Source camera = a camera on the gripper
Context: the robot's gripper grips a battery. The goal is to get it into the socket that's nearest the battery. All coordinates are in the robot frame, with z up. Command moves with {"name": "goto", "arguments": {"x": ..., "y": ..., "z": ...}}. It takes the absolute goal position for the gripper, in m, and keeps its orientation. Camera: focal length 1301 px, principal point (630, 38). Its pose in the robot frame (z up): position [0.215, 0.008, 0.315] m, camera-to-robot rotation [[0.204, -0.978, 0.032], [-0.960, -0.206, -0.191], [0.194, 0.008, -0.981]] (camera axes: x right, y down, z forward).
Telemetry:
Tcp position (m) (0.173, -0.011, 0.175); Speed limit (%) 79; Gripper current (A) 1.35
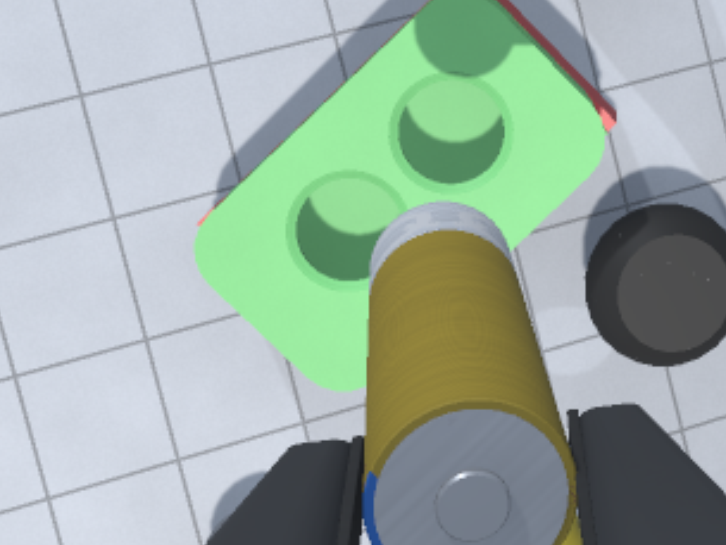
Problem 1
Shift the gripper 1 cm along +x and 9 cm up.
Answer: {"name": "goto", "arguments": {"x": 0.183, "y": -0.011, "z": 0.265}}
